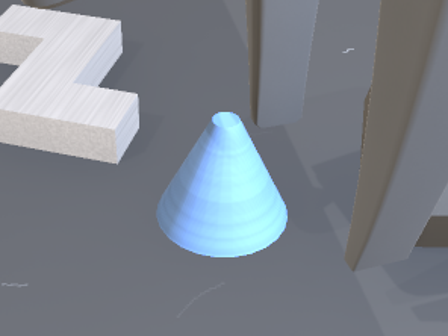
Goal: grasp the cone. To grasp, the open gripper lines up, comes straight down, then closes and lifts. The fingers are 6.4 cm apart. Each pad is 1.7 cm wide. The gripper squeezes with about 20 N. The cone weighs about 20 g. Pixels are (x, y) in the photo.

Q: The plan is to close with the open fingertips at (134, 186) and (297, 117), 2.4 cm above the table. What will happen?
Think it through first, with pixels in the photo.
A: Way in: clear.
The fingers overlap it by 1.2 cm from their tips.
Width at the pads: 1.9 cm
Once gripped, the pads press on it about 25° from head-on.
Weight: about 20 g
Center of mass: (223, 185), 0.1 cm horizontally from the middle of where it's gripped
The pads can hold that.
Answer: It's held firmly, and lifts cleanly.
